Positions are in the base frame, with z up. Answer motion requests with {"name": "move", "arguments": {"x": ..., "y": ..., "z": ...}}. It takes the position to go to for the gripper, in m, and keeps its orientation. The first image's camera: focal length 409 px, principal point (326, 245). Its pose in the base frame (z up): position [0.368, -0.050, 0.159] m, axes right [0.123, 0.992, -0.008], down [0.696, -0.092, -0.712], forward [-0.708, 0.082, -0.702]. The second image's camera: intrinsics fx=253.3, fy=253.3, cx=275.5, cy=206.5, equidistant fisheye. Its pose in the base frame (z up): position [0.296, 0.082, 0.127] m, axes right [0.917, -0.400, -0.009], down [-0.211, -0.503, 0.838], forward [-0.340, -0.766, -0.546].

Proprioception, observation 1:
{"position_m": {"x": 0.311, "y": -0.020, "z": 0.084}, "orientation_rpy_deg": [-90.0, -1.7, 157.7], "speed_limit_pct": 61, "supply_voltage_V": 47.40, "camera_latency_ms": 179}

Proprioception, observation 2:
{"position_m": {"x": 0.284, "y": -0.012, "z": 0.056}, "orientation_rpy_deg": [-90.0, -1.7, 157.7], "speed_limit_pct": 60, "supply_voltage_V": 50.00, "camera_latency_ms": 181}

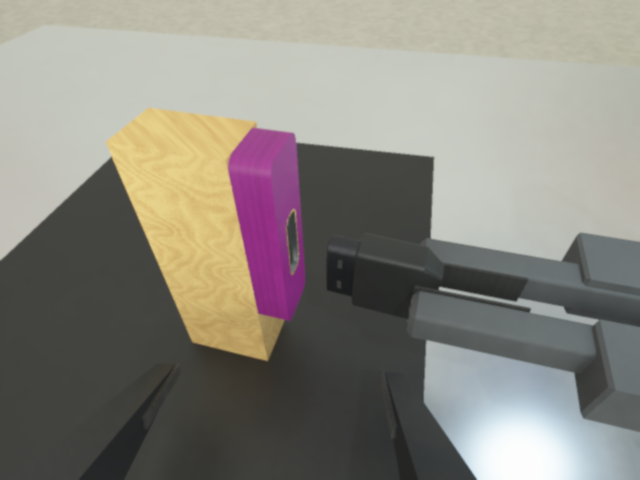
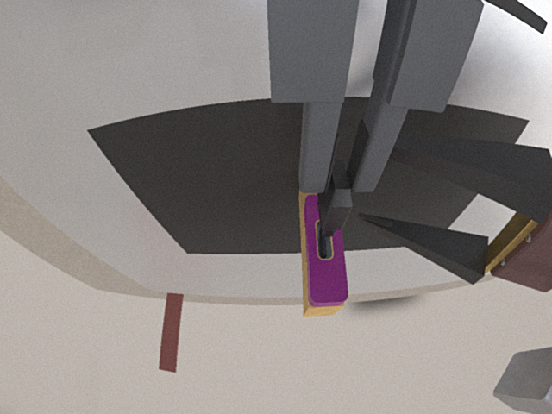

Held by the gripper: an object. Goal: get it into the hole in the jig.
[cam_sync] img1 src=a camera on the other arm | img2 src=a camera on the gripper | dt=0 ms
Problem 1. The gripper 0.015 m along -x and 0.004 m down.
{"name": "move", "arguments": {"x": 0.269, "y": -0.012, "z": 0.052}}
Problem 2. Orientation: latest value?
[-90.0, -1.7, 157.7]
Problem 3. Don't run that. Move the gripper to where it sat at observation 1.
{"name": "move", "arguments": {"x": 0.311, "y": -0.020, "z": 0.084}}
